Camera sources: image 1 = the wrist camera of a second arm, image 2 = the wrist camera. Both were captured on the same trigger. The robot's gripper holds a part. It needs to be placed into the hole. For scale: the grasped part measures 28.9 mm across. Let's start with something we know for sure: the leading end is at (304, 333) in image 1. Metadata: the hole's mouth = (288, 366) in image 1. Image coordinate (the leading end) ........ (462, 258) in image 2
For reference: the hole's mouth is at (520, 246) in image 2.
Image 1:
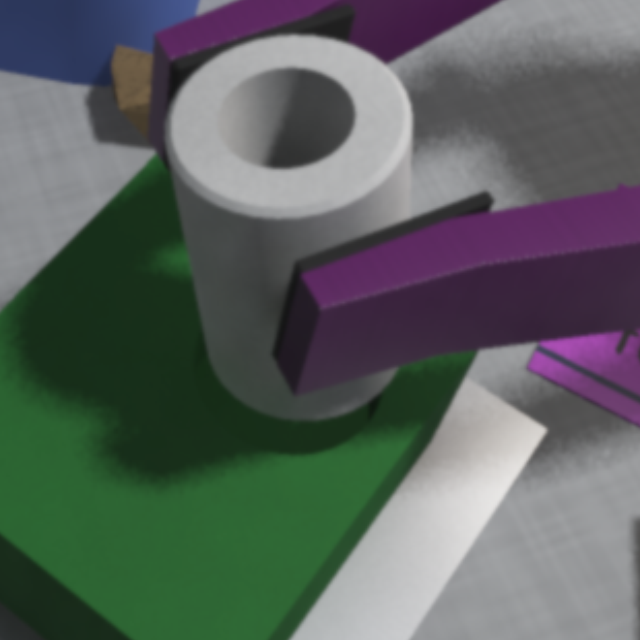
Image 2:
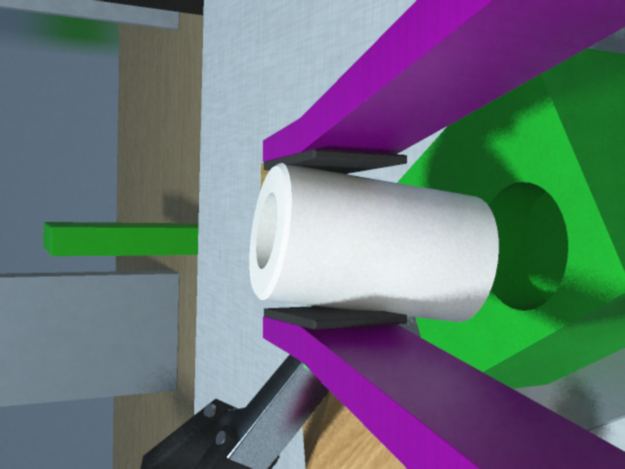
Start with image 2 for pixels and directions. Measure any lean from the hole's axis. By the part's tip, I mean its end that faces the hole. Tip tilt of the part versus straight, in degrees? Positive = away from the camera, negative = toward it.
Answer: -7°
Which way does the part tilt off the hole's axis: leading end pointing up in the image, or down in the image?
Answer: down
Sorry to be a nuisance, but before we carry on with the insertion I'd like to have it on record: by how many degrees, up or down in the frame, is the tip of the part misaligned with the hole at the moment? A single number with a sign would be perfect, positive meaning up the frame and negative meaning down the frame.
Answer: -8°
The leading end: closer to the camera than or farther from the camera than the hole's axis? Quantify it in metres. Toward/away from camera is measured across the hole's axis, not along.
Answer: farther, 0.0011 m
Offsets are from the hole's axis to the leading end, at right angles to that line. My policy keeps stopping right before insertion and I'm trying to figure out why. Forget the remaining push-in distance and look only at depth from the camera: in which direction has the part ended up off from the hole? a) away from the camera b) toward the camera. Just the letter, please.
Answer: a
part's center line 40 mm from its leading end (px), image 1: (289, 153)
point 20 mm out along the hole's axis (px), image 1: (305, 301)
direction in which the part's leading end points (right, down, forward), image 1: [0.16, 0.61, 0.78]
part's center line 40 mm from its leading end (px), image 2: (296, 235)
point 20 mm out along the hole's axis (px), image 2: (450, 246)
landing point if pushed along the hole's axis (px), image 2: (517, 258)
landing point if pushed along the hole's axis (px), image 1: (291, 382)
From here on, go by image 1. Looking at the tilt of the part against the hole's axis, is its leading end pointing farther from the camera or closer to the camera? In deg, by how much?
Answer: closer, 1°
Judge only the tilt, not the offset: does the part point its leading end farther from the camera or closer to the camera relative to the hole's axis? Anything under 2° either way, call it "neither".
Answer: neither
